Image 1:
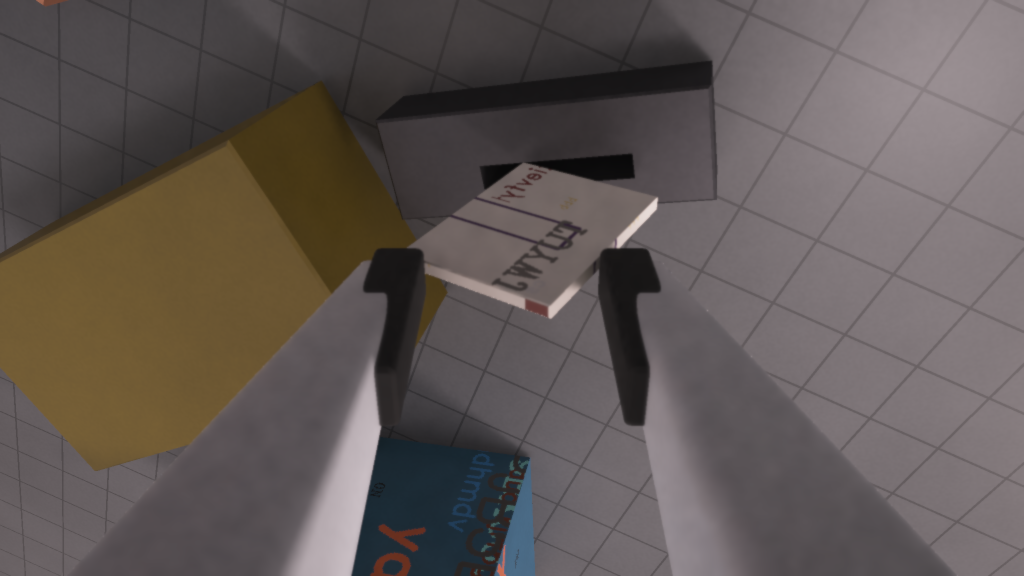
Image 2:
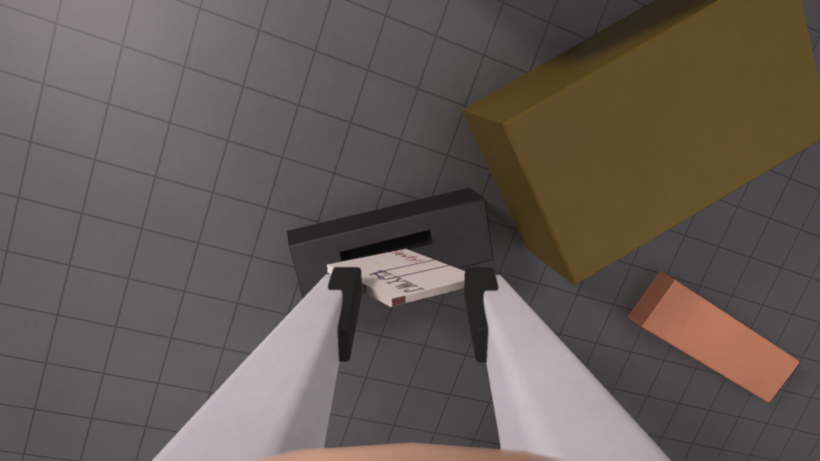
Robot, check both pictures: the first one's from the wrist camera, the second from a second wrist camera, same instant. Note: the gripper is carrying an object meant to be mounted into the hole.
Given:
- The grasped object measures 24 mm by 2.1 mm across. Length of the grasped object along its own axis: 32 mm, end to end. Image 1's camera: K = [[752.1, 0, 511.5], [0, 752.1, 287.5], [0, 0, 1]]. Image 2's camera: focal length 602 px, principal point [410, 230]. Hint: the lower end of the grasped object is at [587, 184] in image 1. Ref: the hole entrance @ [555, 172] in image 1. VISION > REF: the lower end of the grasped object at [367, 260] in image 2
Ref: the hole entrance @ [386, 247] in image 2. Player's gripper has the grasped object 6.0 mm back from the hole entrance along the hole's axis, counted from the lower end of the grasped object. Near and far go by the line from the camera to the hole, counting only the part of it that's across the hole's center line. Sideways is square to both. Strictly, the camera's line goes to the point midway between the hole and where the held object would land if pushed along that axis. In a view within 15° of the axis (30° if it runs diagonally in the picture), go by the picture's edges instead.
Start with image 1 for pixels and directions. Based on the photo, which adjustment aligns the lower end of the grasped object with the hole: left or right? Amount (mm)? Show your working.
Leading end at [587, 184], hole at [555, 172]
Gap along the axis ≈ 6.0 mm
Pushed straight in, it lands at [593, 169]
Its miss has a component of 33.8 px right
Scale that way ≈ 5.98 px/mm
Offset = 33.8 / 5.98 = 5.7 mm
Answer: left, 5.7 mm
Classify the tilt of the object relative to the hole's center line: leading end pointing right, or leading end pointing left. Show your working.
Leading end at [587, 184]
30 mm back along its center line: [479, 277]
If it were straight, that would be at [552, 278]
The difference has a component of 67.9 px left
At about 7.71 px/mm, that's 67.9 / 7.71 = 8.8 mm
Its tail end leans asin(8.8 / 30) = 17° that way, so its leading end points right
Answer: right
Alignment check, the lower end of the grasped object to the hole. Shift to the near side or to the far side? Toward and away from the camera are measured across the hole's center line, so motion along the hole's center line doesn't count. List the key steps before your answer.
Image 1: leading end at [587, 184], hole at [555, 172]
Image 2: leading end at [367, 260], hole at [386, 247]
Let g be the gap along the axis, d the offset away from image 1's camera, and s the offset to the right in image 1
s ≈ 5.7 mm
In image 1 it looks -0.5 mm out along the axis: 0.42 g + 0.91 d - 0.05 s = -0.5
In image 2 it looks 0.2 mm out along the axis: 0.37 g - 0.62 d - 0.69 s = 0.2
Solving: g = 6.1 mm, d = -3.0 mm
Answer: far side
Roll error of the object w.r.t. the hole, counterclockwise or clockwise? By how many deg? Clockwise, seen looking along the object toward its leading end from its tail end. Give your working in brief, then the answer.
Across its leading end, its midline runs from [524, 167] to [657, 202]
Matched to the hole, that would run from [525, 179] to [657, 190]
So it's rolled about 10° clockwise
Answer: clockwise, 10 degrees
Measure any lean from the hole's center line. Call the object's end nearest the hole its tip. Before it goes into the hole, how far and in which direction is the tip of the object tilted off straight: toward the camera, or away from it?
11° toward the camera
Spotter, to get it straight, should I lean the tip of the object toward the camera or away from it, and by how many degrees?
Away from the camera, 11°
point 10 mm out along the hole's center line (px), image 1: [543, 196]
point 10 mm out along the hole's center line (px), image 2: [394, 259]
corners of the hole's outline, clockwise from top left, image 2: [339, 251], [430, 229], [432, 243], [342, 266]
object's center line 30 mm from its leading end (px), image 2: [431, 288]
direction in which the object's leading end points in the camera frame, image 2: [-0.54, -0.18, 0.82]
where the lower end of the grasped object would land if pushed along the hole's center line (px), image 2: [364, 252]
